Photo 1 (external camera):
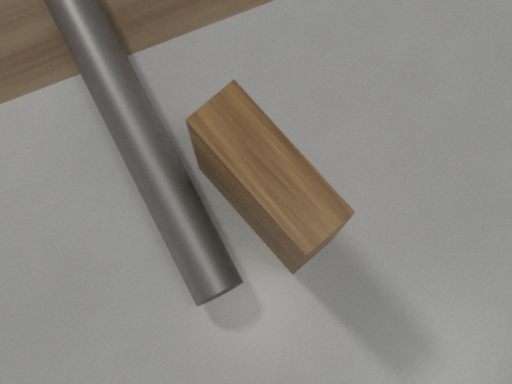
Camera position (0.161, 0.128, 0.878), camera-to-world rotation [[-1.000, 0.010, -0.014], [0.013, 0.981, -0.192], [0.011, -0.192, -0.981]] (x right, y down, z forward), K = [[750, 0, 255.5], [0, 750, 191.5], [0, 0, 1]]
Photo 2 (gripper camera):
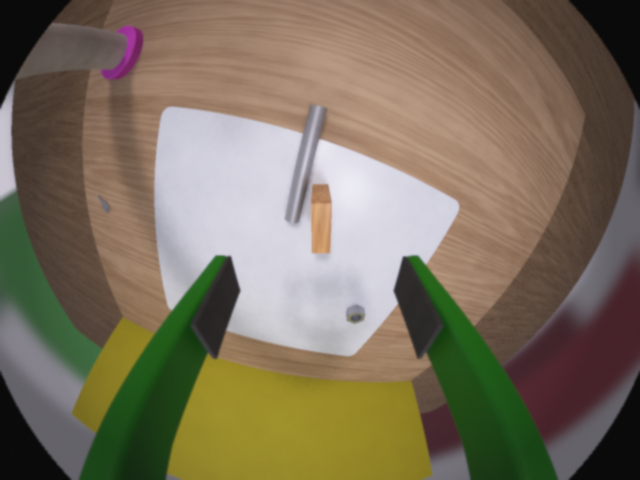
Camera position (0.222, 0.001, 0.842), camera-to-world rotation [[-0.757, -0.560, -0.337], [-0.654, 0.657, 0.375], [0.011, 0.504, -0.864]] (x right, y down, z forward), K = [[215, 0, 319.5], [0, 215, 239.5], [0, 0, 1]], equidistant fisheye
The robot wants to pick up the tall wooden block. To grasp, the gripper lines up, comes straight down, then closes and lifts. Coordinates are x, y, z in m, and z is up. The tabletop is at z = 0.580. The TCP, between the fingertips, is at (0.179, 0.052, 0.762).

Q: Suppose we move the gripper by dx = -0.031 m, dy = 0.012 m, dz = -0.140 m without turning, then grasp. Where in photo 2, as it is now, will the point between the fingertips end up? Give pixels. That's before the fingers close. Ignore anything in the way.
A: (330, 214)

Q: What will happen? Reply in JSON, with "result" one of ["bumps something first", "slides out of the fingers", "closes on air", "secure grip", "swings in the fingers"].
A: {"result": "secure grip"}

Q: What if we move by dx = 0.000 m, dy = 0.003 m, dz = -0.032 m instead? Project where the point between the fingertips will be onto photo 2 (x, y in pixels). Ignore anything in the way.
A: (314, 244)

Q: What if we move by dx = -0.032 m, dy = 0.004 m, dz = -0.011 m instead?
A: (353, 293)

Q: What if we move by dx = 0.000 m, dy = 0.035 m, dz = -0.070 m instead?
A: (289, 245)

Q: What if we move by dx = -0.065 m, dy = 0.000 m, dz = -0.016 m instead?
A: (389, 305)

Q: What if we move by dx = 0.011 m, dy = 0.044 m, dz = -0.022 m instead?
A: (260, 284)

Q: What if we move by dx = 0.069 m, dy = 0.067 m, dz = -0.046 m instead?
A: (192, 238)

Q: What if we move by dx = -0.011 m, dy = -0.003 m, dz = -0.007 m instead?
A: (336, 273)
